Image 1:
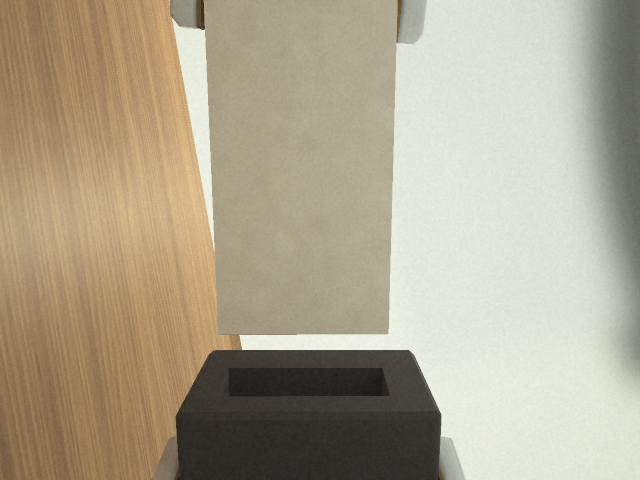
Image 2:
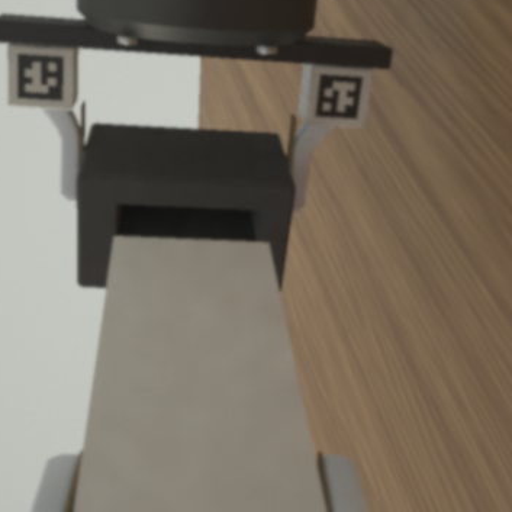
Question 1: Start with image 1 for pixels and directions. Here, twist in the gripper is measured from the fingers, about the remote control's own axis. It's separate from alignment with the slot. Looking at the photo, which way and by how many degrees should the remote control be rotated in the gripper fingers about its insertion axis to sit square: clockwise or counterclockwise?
counterclockwise, 4°
